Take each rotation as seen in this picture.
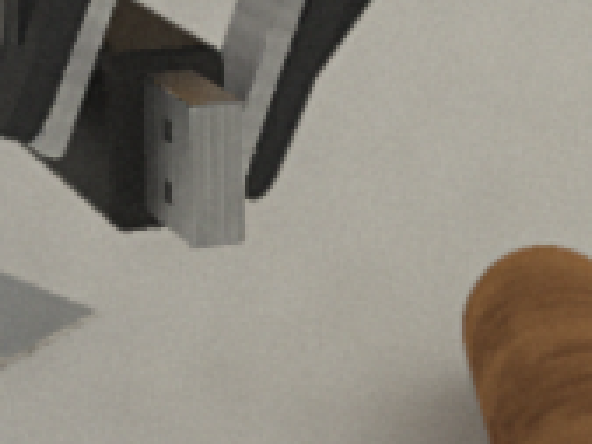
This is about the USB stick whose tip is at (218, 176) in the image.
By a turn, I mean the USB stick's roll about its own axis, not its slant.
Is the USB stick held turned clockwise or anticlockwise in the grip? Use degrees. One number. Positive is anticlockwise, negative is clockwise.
20
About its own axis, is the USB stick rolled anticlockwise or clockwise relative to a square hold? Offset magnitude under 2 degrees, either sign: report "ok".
anticlockwise
